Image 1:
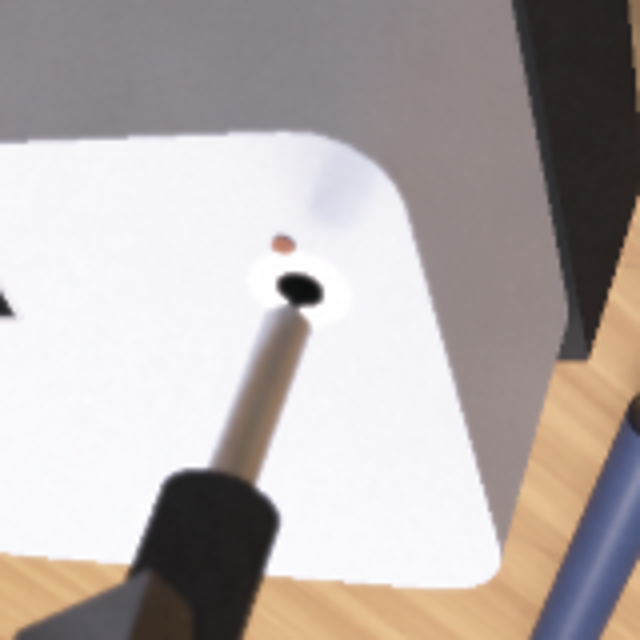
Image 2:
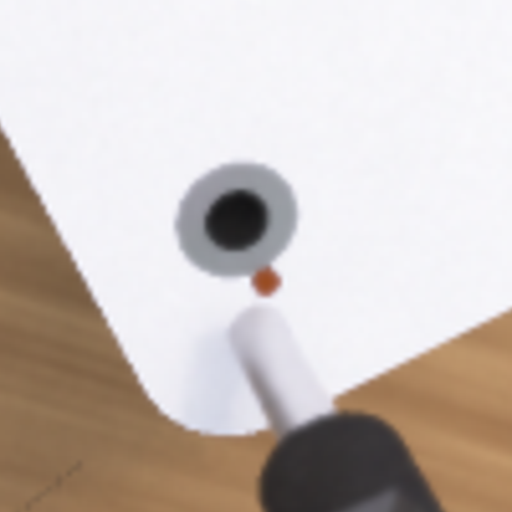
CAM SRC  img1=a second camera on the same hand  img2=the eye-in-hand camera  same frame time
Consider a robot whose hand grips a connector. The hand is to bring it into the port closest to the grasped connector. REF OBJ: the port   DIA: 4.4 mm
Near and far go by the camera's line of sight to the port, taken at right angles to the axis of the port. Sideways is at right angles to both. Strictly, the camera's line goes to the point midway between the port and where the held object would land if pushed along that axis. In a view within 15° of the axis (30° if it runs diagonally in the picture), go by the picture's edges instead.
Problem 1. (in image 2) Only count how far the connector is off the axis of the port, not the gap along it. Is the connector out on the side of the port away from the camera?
Yes
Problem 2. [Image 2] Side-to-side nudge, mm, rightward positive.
2.2 mm
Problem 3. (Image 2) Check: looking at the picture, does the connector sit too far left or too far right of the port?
Too far left
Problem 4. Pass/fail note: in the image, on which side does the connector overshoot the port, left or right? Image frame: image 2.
Left
